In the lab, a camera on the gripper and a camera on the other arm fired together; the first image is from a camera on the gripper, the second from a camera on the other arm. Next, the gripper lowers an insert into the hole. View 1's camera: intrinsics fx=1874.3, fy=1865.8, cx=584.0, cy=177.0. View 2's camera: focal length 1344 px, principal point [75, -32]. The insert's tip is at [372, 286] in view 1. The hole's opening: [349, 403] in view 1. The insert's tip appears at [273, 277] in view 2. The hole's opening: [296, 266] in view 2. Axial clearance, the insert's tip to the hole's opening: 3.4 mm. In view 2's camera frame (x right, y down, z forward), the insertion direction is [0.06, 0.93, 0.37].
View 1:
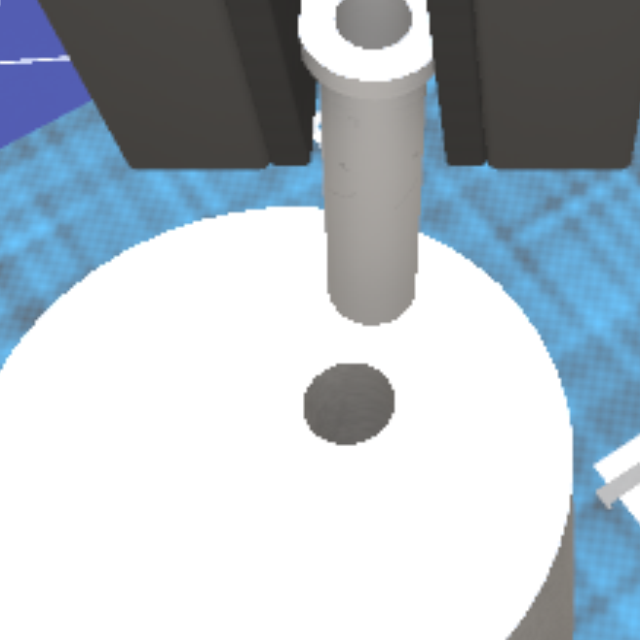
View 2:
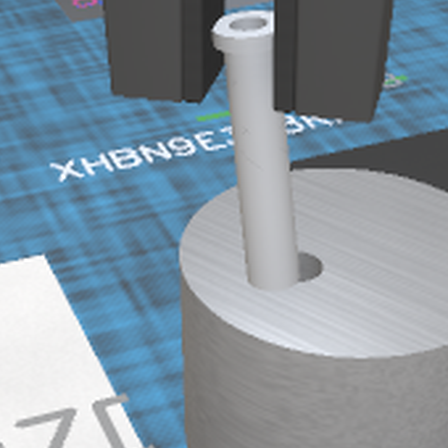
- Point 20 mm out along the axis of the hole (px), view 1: [316, 260]
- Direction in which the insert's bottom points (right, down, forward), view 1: [-0.10, 0.51, 0.85]
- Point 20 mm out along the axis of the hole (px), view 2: [297, 131]
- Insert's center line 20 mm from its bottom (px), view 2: [259, 131]
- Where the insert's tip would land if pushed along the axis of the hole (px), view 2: [273, 300]
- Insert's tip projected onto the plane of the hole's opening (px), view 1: [376, 309]
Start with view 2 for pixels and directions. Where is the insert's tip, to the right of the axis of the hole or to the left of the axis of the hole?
Left
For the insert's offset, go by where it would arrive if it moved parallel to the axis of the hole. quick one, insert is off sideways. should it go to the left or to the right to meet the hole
to the right
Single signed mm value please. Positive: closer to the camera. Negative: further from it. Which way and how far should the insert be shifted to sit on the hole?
-7.5
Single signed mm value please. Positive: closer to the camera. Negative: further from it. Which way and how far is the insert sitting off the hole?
7.5
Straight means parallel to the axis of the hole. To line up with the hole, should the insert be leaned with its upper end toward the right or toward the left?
Its upper end should be leaned toward the right.
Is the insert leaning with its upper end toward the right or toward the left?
Its upper end is leaning toward the left.
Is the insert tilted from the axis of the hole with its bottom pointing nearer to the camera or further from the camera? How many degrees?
4° nearer
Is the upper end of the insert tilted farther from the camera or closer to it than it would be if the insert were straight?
farther
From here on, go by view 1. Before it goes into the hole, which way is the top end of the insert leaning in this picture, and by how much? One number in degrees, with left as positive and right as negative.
-5°
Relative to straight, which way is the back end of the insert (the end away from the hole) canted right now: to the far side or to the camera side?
Camera side
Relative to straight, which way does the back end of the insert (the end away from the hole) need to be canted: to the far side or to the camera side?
Far side
